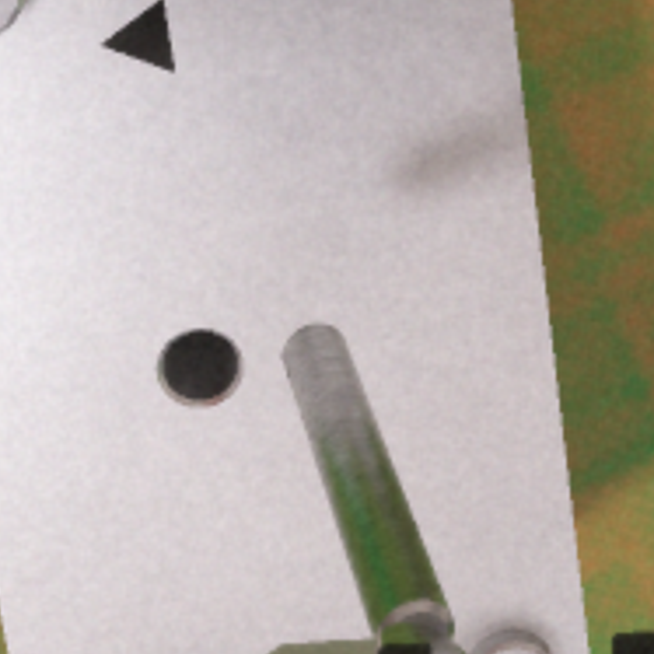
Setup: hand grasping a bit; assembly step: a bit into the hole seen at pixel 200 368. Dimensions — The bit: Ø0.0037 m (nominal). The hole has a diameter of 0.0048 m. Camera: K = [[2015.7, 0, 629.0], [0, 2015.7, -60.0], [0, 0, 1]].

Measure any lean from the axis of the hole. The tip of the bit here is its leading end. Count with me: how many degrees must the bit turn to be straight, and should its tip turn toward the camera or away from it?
6 degrees, away from the camera.

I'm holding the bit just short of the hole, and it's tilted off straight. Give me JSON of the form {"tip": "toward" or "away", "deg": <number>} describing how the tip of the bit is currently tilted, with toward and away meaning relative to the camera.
{"tip": "toward", "deg": 6}

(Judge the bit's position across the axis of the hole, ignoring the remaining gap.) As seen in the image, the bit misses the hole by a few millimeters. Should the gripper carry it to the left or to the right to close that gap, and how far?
To the left, 6.6 mm

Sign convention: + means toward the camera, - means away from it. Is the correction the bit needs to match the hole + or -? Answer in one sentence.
The correction is -.

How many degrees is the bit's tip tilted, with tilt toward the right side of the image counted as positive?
-10°
